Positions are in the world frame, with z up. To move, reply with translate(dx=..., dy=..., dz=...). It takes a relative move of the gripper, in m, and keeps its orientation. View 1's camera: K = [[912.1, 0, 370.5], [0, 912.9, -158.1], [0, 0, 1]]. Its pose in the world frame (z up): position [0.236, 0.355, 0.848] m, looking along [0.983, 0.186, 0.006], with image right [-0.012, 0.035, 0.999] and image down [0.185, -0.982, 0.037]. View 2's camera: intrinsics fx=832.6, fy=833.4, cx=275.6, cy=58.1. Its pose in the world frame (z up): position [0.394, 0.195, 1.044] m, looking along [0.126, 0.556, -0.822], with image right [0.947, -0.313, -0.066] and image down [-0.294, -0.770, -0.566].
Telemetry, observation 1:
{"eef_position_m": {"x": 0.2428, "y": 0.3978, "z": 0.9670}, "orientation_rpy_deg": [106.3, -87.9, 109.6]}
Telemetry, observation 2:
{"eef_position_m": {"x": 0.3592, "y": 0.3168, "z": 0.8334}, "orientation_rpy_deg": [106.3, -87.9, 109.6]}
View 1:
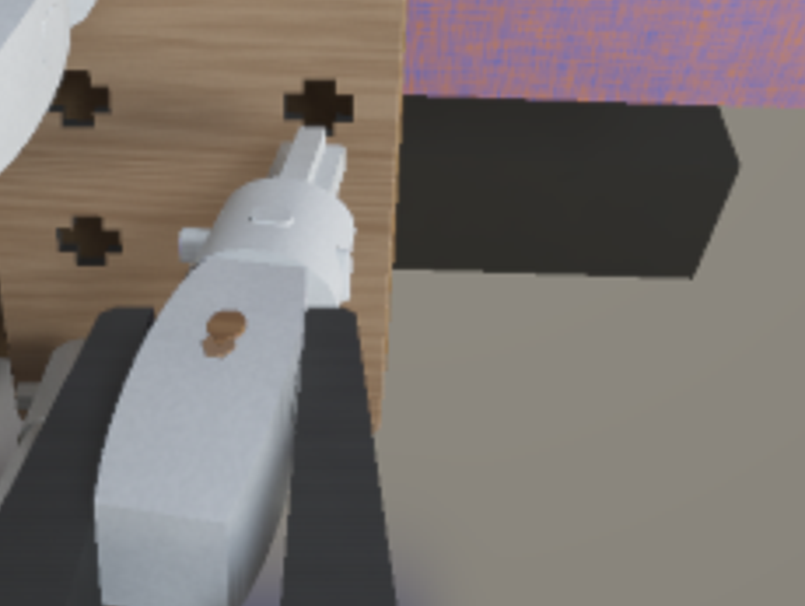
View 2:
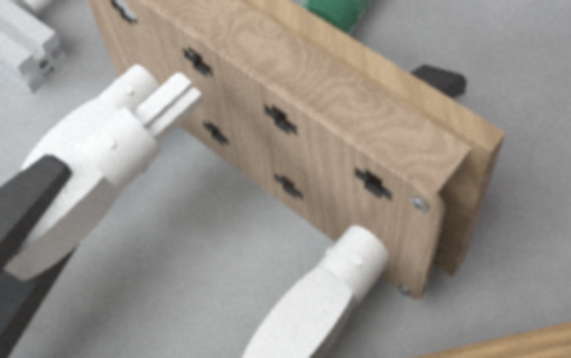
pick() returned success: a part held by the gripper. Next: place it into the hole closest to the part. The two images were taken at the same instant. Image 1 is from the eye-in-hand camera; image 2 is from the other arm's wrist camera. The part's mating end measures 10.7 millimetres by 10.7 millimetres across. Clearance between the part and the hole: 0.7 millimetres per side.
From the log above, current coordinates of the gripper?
{"x": 0.3592, "y": 0.3168, "z": 0.8334}
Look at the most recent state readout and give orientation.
[106.3, -87.9, 109.6]
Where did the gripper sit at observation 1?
{"x": 0.2428, "y": 0.3978, "z": 0.9670}
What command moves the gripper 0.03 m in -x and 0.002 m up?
translate(dx=-0.0300, dy=0.0000, dz=0.0020)
